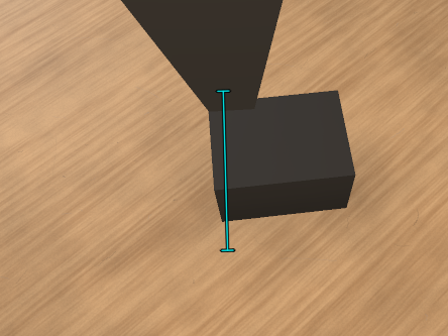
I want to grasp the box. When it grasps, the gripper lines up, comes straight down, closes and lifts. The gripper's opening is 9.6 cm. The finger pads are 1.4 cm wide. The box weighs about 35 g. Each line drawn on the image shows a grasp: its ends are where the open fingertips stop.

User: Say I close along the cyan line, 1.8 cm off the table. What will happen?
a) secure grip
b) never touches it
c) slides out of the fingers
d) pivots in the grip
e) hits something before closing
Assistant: a
